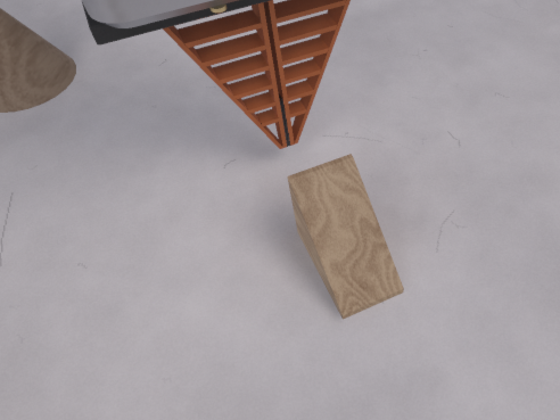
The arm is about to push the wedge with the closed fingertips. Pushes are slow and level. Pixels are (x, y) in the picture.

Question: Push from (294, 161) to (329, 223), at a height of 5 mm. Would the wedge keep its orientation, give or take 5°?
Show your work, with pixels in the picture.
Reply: In the picture, it goes mostly down.
The center of mass is at (340, 232). Projected to the push's height, it's at (341, 242).
The push's line passes through the center of mass.
Pushing down, through the center of mass, slides it with almost no turn.
Answer: Yes.
